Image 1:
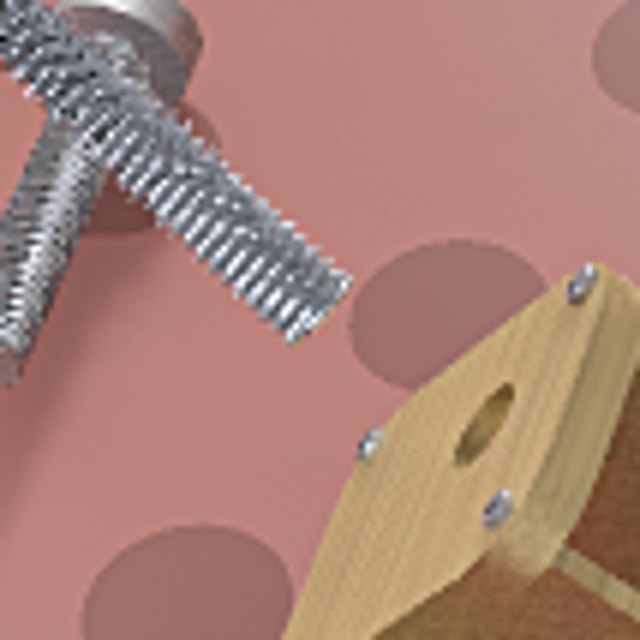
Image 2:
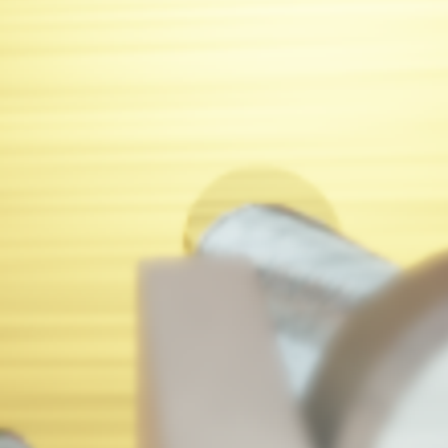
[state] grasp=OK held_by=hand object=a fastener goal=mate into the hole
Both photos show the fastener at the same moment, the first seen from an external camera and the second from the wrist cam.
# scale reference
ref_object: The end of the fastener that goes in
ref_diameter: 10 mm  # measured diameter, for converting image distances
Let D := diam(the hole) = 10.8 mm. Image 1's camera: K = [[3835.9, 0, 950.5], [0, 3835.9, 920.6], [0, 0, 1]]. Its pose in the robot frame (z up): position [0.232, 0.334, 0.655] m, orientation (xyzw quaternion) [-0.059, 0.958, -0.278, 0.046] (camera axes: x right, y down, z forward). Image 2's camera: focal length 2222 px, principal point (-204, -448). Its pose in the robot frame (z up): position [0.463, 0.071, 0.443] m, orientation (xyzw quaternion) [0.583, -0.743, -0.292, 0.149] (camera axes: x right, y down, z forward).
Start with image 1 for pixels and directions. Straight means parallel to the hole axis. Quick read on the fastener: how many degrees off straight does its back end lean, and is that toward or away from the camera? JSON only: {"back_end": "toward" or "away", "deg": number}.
{"back_end": "away", "deg": 7}

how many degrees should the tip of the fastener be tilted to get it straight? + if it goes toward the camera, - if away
-7°

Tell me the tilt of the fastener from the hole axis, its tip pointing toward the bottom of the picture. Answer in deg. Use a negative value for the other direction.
10

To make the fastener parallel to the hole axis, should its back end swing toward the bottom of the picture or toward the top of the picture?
down

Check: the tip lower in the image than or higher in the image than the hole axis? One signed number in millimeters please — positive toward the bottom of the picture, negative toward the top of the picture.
-0.4
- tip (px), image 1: (321, 314)
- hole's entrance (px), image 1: (483, 426)
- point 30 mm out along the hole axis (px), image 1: (241, 266)
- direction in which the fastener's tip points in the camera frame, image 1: [0.69, 0.65, 0.34]
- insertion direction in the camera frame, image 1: [0.76, 0.48, 0.44]
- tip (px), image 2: (268, 287)
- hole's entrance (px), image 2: (264, 247)
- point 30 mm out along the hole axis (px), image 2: (254, 314)
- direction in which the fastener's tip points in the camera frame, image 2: [0.01, 0.17, 0.98]
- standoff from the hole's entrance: 20.4 mm
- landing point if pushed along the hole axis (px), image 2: (273, 245)
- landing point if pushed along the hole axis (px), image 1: (484, 422)

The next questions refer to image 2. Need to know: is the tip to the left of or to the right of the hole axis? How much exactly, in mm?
right, 0.6 mm

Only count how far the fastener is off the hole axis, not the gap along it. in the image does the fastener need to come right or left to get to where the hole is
left
